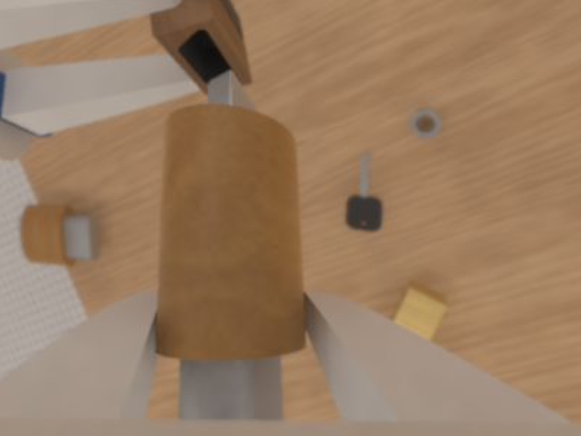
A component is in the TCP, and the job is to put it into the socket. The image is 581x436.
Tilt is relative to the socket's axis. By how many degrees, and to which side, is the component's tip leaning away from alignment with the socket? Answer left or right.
8.8 degrees, right
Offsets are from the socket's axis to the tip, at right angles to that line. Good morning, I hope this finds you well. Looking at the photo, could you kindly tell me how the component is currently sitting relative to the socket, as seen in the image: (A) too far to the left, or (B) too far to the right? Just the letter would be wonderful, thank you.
B
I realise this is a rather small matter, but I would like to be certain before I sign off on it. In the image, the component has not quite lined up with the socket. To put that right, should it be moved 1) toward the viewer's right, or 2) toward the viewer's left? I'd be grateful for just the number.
2
